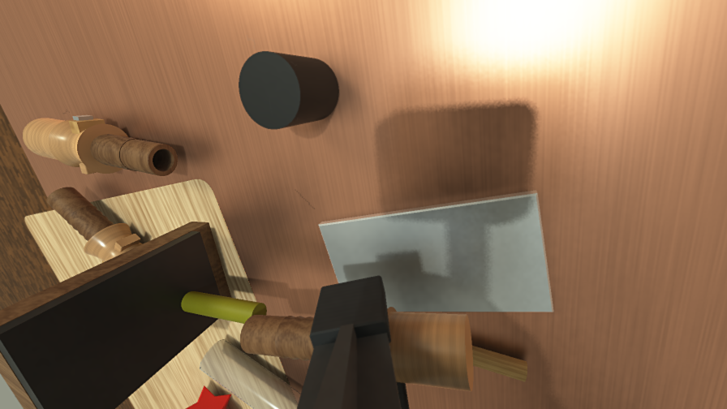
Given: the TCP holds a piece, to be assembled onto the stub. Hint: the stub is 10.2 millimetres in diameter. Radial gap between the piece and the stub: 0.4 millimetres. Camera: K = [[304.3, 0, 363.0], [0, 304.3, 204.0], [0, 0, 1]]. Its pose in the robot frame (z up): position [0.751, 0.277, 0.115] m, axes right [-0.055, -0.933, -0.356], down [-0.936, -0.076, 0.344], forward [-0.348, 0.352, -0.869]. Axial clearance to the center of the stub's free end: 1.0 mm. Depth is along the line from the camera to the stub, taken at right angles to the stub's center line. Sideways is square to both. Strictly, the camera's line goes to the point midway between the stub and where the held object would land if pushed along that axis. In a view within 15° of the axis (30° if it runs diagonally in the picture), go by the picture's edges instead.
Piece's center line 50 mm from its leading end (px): (356, 342)
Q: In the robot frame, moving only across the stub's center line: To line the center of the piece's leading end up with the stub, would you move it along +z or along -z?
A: -z
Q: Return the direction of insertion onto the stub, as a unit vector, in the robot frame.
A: [-0.06, 1.00, 0.00]
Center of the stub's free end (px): (259, 314)
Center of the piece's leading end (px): (253, 333)
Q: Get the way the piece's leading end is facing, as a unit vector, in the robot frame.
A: [-0.18, 0.98, 0.03]
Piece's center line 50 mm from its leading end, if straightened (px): (357, 356)
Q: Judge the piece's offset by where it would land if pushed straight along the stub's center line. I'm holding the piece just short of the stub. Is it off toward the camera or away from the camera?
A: It's off toward the camera.
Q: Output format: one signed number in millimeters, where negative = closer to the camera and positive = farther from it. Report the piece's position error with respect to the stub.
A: -1.5
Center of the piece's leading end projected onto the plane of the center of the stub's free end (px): (251, 333)
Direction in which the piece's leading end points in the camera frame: [-0.92, 0.10, 0.38]
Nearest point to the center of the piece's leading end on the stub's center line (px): (261, 314)
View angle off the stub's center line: 52°
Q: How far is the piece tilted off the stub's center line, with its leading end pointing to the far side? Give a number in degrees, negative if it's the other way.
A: +4
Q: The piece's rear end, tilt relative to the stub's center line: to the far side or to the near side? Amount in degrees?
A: Near side, 4°
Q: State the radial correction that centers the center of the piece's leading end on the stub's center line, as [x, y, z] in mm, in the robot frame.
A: [4.5, 0.3, -7.0]
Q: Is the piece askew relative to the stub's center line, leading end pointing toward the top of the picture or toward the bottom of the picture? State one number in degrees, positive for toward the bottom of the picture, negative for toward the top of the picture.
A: +6
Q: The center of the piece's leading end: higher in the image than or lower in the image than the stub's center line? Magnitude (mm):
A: Lower, 8.2 mm
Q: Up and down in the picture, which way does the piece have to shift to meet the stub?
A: Up
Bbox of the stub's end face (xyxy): [251, 302, 266, 326]
